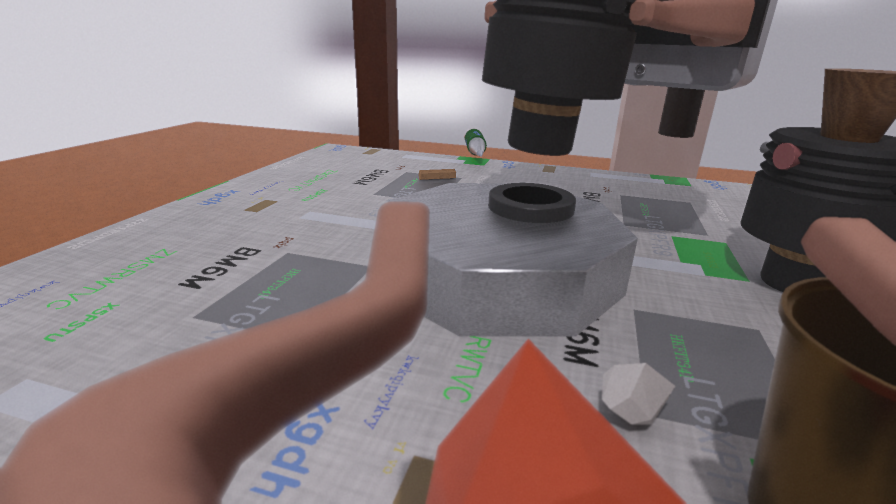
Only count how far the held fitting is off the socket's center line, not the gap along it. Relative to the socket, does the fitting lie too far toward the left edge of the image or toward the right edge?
It lies too far toward the right edge.

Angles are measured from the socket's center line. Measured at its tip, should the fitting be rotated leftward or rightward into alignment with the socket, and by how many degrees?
Rightward, 4°

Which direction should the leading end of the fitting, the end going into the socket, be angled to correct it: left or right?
right

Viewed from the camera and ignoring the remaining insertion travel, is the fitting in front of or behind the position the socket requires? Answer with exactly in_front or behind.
in_front

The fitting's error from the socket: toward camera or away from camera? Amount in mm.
Toward camera, 10.4 mm.

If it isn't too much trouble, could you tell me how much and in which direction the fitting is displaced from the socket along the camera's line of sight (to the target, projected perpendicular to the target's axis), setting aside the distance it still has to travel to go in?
10.4 mm toward the camera
